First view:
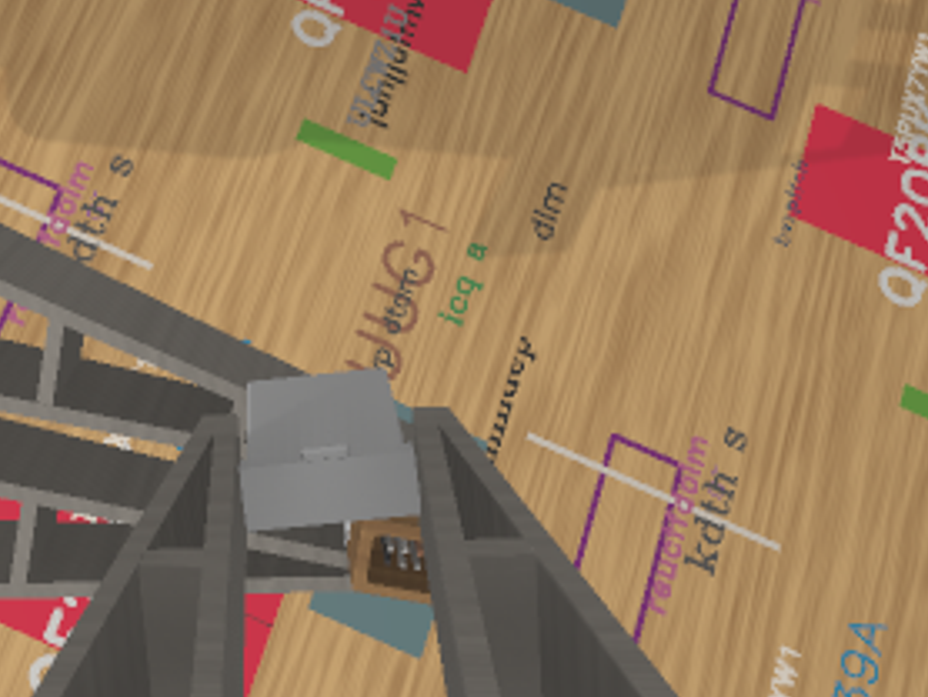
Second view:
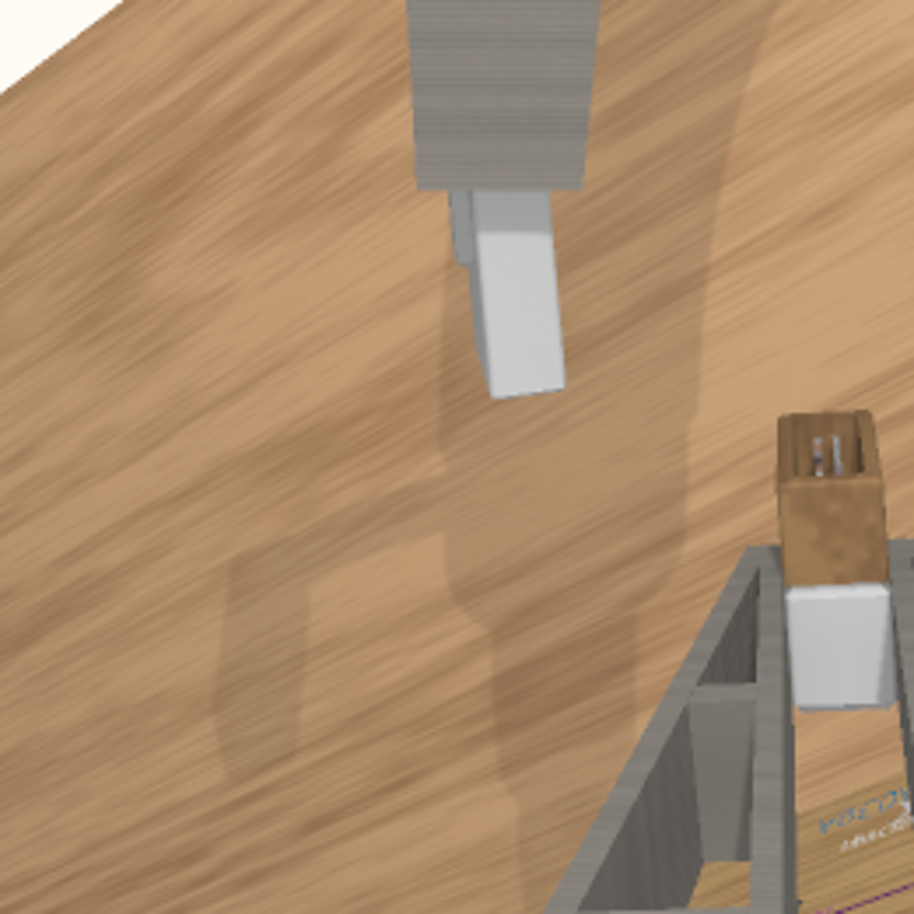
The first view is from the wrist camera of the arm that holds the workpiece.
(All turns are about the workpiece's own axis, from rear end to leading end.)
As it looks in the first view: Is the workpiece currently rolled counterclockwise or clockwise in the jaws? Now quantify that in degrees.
Counterclockwise, 3°
